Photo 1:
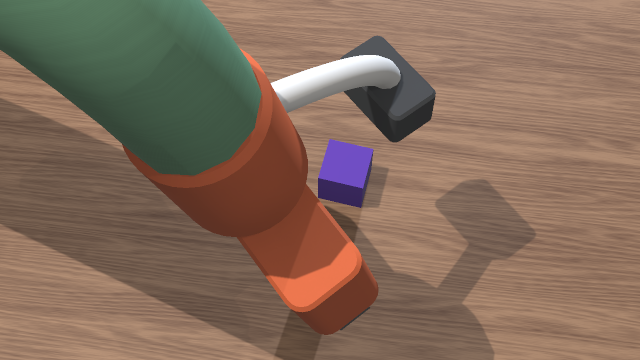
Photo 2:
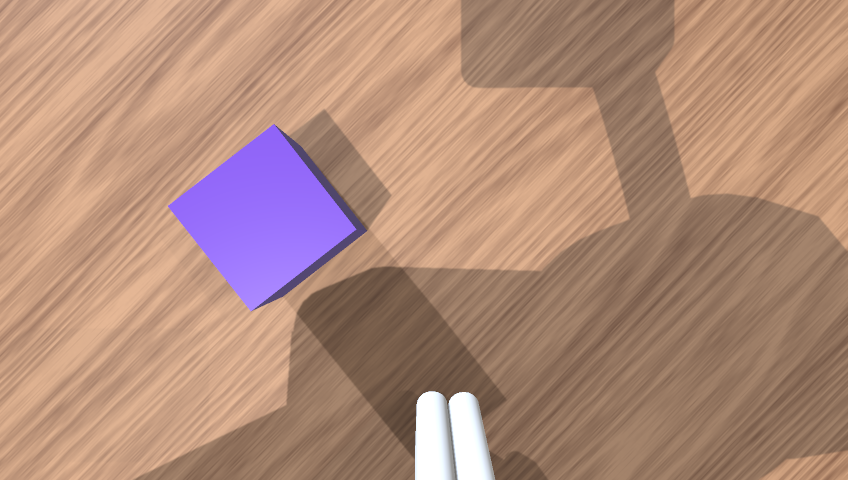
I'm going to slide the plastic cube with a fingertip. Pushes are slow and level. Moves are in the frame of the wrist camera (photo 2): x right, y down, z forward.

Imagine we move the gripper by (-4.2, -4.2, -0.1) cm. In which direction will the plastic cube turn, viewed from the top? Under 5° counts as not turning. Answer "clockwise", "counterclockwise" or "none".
clockwise

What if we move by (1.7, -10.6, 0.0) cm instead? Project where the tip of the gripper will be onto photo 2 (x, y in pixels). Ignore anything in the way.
(511, 3)

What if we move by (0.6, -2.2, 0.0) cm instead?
(471, 338)
